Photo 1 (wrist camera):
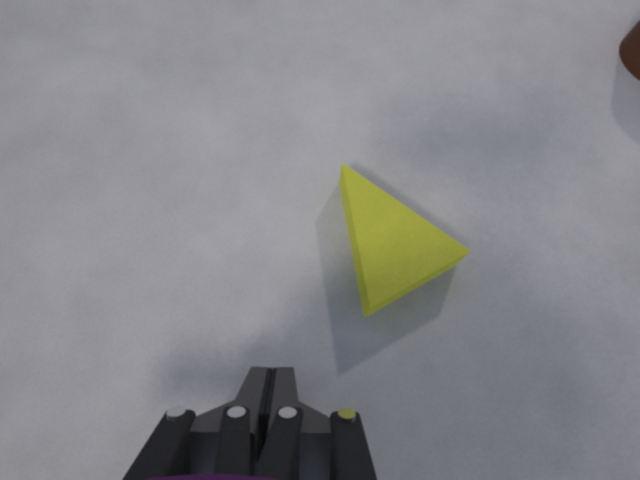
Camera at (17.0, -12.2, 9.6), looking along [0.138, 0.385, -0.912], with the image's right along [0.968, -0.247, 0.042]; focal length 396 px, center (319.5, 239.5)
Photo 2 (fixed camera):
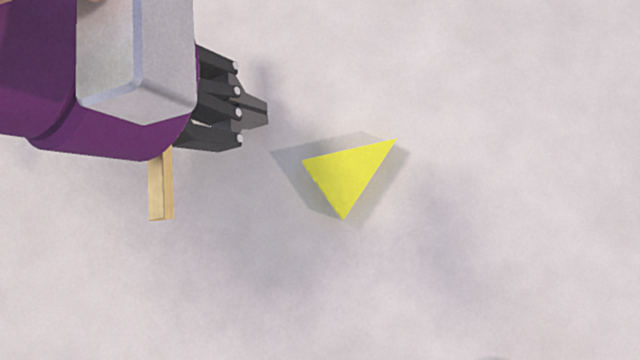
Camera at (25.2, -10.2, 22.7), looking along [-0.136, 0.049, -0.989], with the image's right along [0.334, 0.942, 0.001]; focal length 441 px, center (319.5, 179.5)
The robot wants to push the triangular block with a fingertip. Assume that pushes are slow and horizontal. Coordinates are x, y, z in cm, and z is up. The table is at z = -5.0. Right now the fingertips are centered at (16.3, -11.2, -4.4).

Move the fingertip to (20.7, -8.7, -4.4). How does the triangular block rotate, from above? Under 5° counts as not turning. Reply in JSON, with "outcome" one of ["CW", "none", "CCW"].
{"outcome": "CCW"}

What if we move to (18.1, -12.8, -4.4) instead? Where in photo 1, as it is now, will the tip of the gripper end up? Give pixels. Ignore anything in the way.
(339, 428)

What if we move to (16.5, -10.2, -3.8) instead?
(273, 355)

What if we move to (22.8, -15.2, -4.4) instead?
(500, 467)

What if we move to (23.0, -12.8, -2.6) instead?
(501, 383)
